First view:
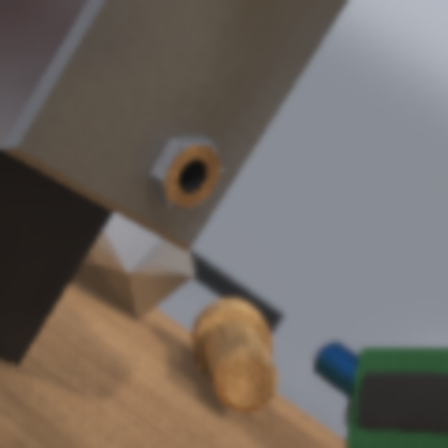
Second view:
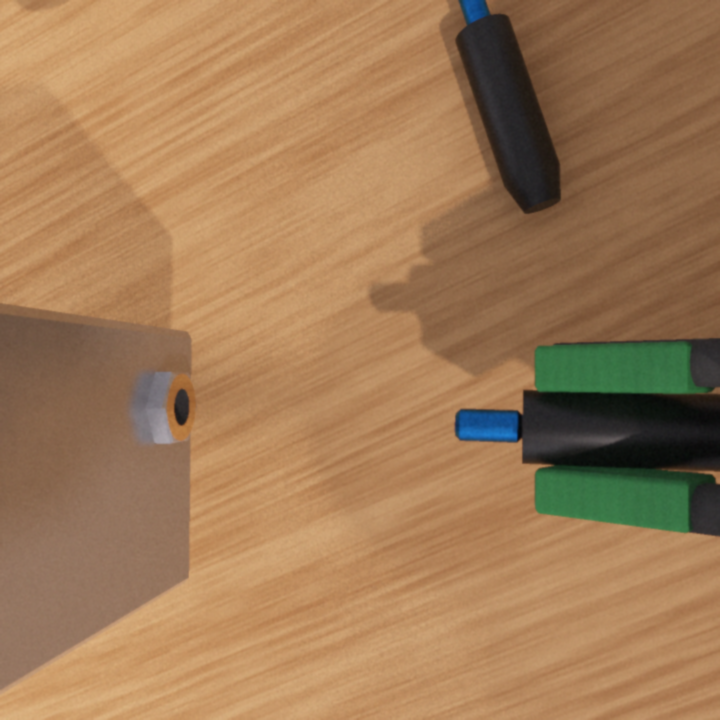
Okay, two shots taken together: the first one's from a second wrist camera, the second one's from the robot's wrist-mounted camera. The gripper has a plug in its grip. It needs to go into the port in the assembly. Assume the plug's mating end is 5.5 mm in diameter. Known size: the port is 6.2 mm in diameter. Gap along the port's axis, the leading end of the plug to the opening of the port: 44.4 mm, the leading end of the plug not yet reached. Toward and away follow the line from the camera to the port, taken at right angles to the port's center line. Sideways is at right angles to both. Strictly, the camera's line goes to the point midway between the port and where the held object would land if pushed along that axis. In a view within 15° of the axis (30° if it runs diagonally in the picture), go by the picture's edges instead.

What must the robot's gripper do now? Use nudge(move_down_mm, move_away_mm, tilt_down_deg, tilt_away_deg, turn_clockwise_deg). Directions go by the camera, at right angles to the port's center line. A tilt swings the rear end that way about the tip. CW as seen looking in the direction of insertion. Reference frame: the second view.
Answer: nudge(-2.3, -11.1, -1, 0, 0)
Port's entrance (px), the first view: (192, 176)
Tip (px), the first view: (324, 355)
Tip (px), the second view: (455, 424)
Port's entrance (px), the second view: (181, 407)
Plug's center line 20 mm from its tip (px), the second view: (578, 428)
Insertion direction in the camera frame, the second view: [-0.98, 0.00, 0.20]
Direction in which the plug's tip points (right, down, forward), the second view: [-0.98, -0.01, 0.20]
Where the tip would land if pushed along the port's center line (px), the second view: (207, 420)
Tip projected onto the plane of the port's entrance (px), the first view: (147, 226)
